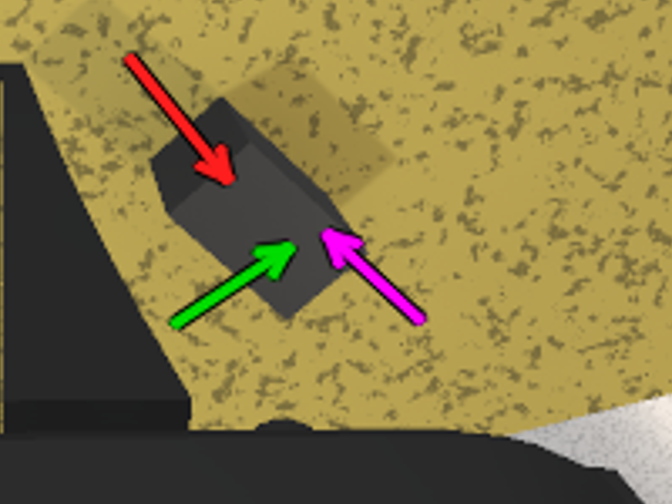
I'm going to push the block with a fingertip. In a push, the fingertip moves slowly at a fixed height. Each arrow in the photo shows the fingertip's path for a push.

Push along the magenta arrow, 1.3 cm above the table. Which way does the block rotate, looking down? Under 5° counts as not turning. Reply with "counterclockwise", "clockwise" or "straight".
counterclockwise
